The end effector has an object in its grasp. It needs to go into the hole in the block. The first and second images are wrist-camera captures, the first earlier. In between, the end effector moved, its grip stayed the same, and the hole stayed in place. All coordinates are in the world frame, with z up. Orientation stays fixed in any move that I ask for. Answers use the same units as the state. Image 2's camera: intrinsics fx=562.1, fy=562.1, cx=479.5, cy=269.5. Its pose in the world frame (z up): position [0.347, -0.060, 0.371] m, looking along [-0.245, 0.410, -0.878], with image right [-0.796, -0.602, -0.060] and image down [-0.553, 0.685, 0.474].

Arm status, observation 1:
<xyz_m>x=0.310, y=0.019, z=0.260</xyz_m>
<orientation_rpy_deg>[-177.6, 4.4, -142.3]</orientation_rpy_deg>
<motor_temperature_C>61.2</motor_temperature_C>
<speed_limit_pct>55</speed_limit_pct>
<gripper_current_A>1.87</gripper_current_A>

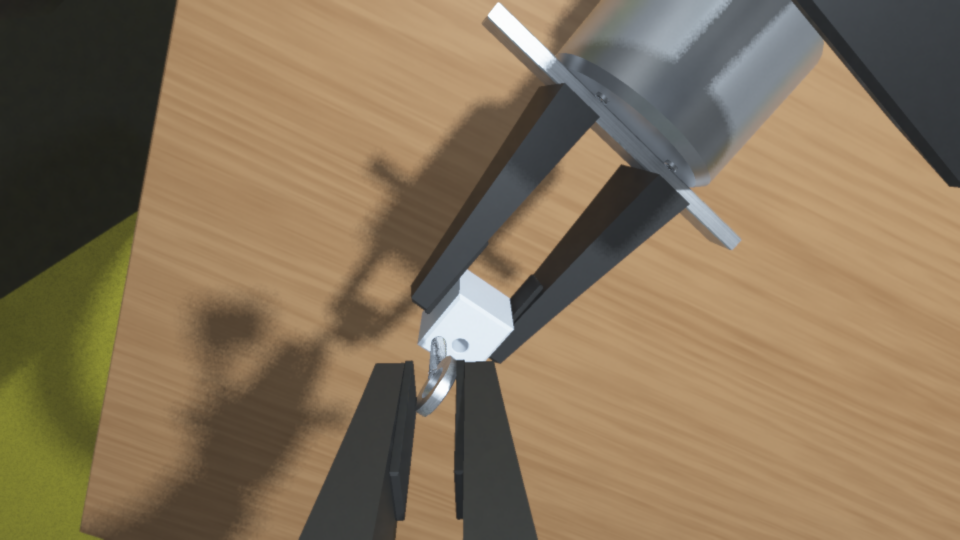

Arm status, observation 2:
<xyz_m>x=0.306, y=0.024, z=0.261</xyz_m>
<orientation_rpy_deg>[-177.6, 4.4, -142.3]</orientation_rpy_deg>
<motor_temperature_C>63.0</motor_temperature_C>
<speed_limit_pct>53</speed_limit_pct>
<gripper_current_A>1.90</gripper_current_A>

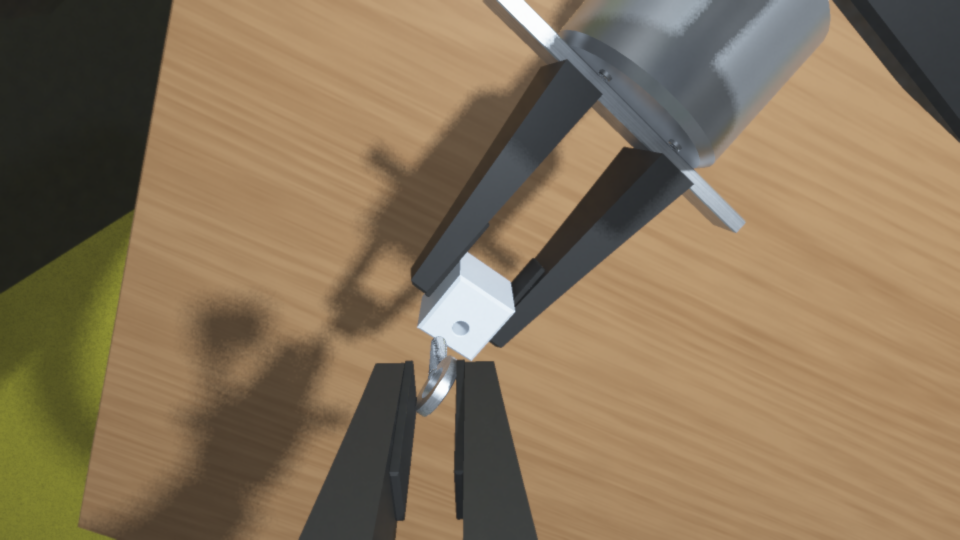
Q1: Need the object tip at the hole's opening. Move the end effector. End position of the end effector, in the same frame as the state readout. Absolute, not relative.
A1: x=0.298, y=0.027, z=0.242
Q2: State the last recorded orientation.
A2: [-177.6, 4.4, -142.3]
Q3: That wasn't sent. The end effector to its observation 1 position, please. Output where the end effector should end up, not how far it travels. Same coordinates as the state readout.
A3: x=0.310, y=0.019, z=0.260
